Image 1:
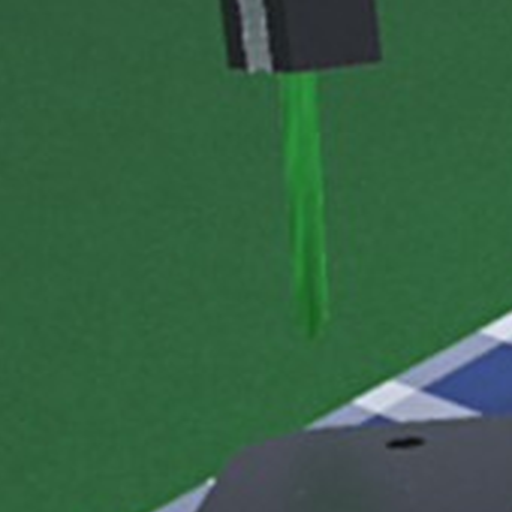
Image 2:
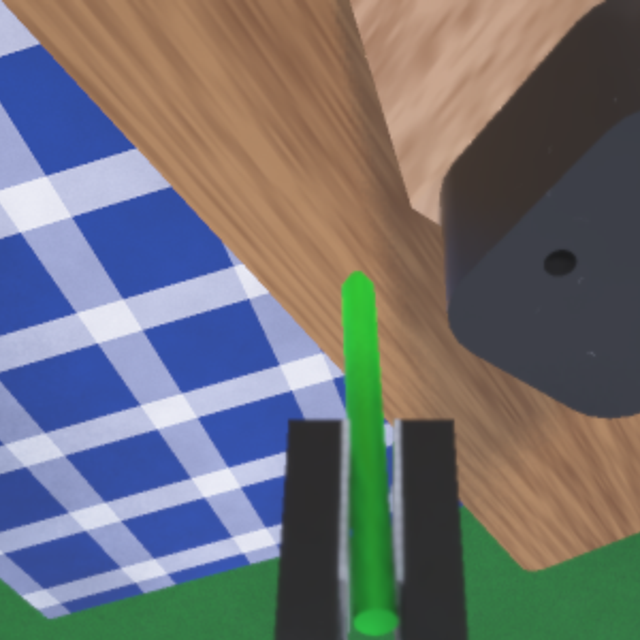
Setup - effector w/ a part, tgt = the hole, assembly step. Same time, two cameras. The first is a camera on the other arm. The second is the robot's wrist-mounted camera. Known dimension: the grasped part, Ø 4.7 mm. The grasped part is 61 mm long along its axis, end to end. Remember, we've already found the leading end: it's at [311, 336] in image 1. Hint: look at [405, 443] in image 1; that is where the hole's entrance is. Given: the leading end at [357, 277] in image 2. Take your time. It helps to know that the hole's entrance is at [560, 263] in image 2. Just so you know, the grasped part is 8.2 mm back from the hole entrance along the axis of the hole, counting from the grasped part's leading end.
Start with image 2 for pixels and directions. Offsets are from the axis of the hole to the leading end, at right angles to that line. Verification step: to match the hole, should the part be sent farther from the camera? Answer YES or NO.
YES

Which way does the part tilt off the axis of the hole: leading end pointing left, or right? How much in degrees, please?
2.7 degrees left

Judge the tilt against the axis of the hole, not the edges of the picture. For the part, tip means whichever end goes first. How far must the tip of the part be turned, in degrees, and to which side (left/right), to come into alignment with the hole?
2.7 degrees, right

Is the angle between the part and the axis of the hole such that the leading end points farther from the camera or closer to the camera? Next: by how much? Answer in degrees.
2.4 degrees farther
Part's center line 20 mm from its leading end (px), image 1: [303, 192]
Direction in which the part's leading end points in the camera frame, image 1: [0.01, 0.96, 0.27]
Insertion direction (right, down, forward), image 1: [0.07, 0.96, 0.26]
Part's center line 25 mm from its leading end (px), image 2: [363, 393]
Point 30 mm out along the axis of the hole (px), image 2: [585, 403]
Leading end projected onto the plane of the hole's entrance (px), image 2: [357, 242]
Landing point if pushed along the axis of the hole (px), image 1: [317, 393]
